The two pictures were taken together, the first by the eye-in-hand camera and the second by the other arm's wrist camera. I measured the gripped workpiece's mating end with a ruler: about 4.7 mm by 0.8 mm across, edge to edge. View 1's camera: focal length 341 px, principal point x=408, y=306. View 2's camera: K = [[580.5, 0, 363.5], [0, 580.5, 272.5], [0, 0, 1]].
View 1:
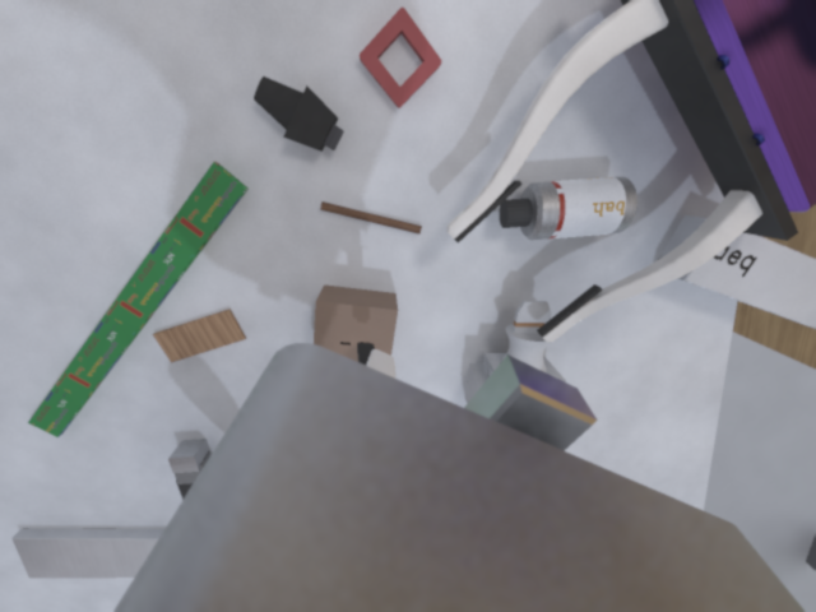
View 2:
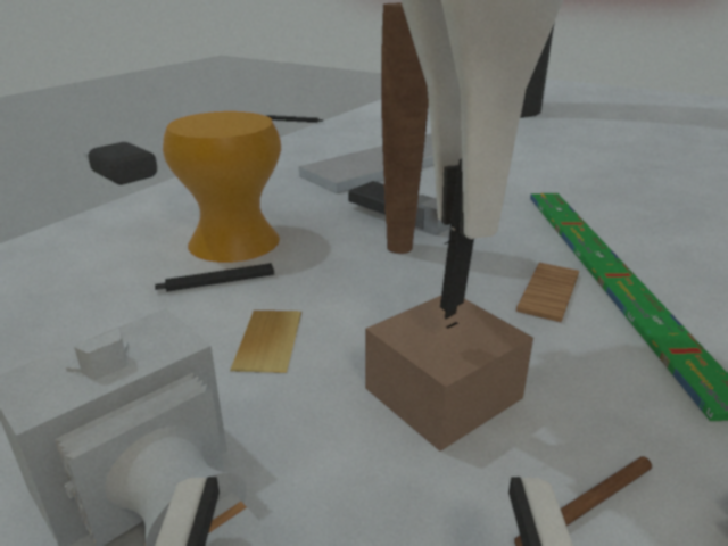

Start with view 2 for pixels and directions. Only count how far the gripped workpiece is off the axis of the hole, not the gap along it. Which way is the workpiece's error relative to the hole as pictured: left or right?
Left

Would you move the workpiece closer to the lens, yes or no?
No

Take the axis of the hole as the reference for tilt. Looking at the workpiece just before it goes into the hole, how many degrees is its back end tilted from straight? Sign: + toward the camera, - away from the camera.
+9°

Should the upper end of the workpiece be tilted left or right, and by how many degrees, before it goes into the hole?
Left, 3 degrees

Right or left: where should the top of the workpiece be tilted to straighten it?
left

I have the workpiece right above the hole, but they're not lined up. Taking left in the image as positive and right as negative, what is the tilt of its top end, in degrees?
-3°
